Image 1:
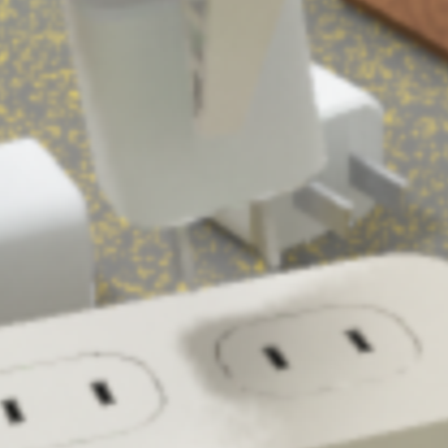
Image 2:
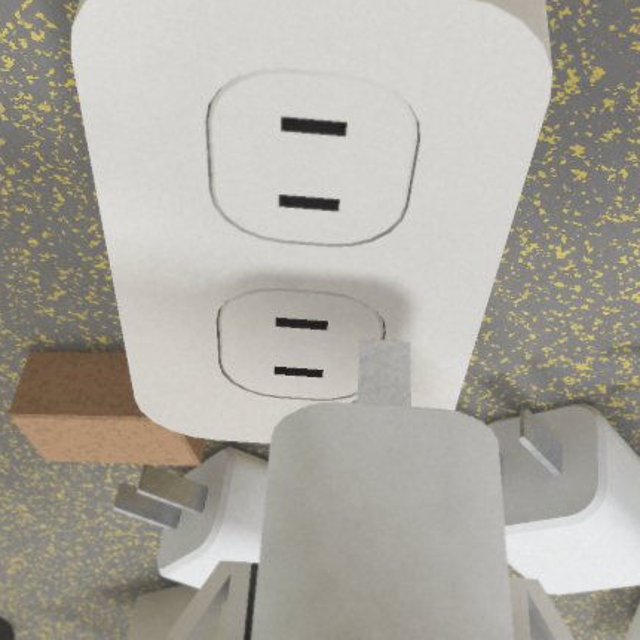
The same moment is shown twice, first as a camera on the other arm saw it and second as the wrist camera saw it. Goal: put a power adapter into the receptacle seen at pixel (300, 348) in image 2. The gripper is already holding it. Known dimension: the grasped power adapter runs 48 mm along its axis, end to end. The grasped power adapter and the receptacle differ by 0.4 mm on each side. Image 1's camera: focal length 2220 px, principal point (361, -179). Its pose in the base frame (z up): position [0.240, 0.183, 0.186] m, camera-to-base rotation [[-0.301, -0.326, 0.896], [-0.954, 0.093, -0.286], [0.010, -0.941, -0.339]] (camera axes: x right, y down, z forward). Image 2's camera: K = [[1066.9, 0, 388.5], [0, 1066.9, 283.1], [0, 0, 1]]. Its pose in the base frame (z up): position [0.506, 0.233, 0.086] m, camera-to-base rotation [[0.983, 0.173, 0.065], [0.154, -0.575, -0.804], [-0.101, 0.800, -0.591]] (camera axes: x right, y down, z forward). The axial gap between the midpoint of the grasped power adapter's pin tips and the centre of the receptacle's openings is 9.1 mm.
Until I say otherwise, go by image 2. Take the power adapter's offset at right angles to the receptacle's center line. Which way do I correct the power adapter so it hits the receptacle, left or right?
left
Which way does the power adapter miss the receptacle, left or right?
right
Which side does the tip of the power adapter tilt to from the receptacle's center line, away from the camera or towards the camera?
away
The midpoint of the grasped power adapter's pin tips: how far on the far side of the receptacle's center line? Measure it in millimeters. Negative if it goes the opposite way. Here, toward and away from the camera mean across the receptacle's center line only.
-9.5
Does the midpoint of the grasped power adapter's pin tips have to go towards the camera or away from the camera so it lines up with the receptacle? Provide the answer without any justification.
away
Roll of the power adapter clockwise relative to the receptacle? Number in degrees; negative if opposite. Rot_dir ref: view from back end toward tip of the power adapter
0
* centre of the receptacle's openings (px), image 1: (317, 349)
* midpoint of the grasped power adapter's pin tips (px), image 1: (228, 272)
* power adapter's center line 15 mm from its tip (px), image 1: (212, 179)
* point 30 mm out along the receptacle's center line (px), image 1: (312, 155)
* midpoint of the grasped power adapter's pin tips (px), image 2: (379, 373)
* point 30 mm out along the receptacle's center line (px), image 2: (283, 552)
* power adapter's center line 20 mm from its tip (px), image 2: (377, 509)
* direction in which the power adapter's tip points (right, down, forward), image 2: [0.00, -0.73, 0.69]
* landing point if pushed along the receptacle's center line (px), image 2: (381, 315)
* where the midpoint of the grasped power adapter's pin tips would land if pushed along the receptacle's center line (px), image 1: (231, 328)
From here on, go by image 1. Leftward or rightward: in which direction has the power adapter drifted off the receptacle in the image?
Leftward
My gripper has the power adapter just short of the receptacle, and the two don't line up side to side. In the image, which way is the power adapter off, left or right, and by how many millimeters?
Left, 12.5 mm
